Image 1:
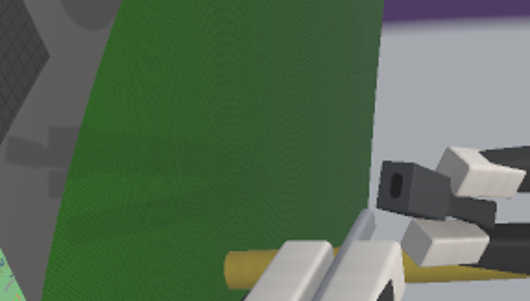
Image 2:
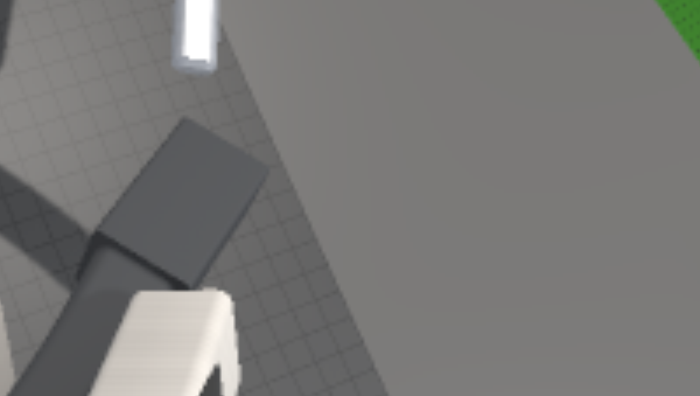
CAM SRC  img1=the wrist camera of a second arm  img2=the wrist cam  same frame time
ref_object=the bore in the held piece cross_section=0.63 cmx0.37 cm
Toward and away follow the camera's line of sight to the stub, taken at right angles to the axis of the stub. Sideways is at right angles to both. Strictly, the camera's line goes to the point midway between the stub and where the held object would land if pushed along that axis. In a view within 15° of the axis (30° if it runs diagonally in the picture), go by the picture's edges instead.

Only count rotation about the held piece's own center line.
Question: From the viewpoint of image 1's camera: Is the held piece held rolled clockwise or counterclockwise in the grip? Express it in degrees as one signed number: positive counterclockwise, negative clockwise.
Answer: 29

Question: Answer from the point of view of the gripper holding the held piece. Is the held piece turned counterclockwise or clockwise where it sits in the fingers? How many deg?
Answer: 29° clockwise
